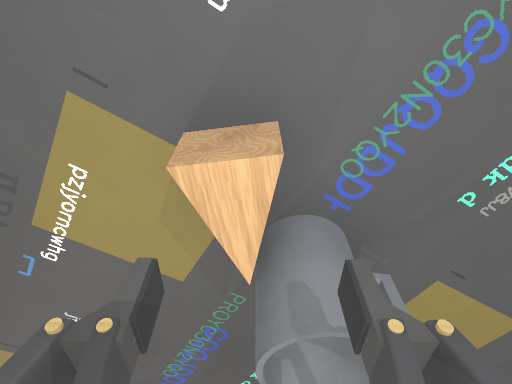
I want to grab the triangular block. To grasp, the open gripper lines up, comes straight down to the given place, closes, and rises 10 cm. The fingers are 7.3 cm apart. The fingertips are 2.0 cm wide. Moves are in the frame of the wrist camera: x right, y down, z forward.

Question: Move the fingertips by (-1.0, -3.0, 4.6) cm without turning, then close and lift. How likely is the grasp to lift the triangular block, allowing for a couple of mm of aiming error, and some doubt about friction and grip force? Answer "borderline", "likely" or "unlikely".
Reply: likely

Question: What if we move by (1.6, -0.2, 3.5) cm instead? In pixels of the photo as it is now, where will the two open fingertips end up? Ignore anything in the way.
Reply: (212, 252) and (352, 253)

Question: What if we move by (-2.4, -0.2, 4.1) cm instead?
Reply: (141, 250) and (276, 251)
